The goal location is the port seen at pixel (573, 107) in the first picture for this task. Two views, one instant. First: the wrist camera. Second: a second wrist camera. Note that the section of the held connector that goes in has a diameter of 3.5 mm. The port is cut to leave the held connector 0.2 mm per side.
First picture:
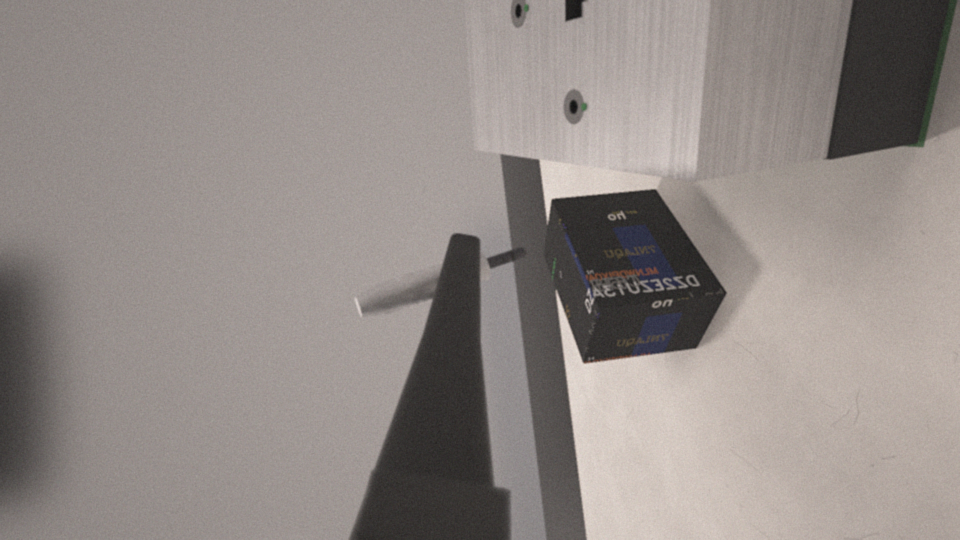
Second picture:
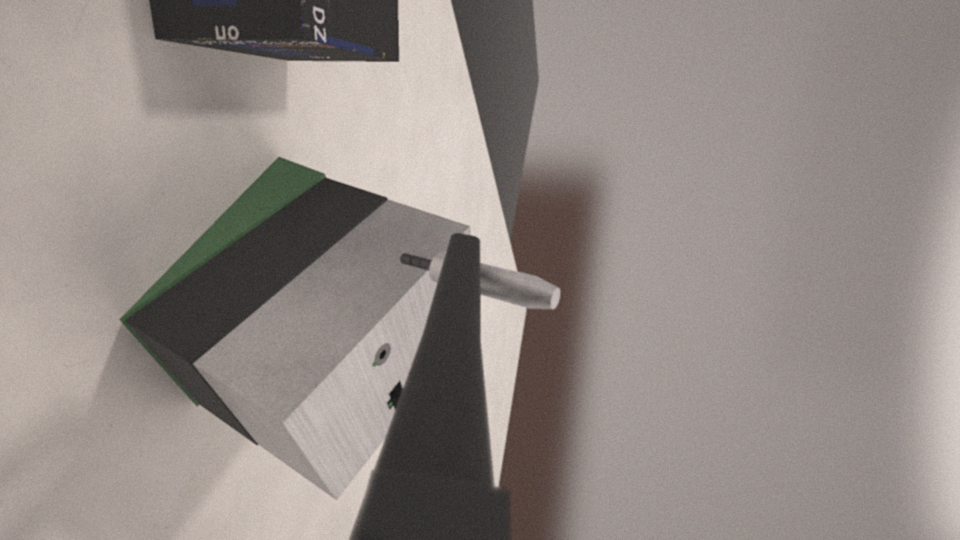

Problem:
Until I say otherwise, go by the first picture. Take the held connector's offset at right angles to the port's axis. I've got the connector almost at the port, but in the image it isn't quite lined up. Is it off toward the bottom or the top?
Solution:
bottom
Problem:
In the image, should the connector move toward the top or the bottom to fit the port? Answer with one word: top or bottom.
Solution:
top
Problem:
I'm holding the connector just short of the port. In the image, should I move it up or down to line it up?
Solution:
up
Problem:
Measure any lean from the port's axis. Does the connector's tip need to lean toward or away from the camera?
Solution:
It needs to lean away from the camera.
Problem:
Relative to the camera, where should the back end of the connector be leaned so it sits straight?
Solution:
Toward the camera
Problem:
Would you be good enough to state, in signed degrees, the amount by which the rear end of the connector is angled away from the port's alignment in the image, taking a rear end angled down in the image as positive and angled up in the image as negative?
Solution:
+6°
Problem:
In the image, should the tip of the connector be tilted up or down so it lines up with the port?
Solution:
down
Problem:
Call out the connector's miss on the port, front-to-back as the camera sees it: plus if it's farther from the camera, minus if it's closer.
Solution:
+20.7 mm
